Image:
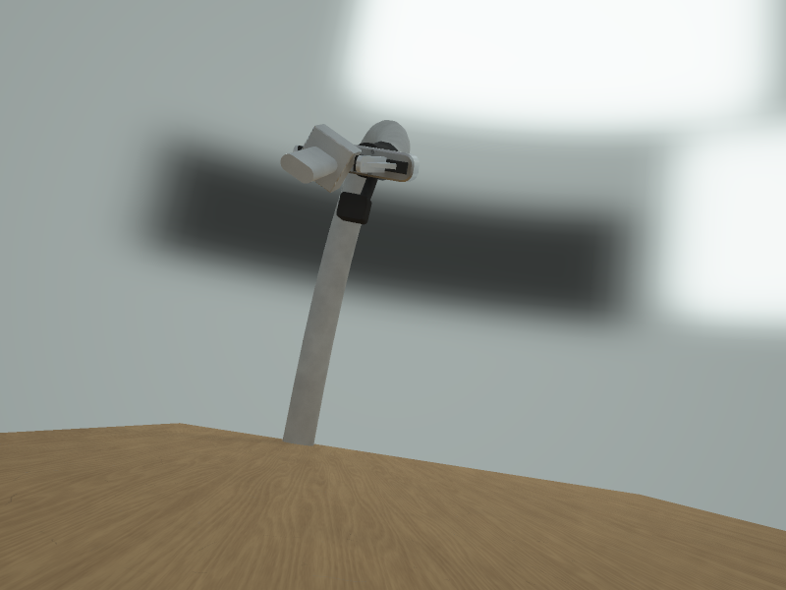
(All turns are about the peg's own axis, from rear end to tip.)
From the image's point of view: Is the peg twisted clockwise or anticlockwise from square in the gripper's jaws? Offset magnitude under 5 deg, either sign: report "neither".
Clockwise

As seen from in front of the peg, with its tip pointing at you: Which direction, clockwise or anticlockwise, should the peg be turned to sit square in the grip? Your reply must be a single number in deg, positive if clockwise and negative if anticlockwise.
-25.7

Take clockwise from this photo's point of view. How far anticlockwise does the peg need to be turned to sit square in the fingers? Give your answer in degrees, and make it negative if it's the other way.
25.7

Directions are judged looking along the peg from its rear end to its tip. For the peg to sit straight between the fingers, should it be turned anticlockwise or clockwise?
Clockwise
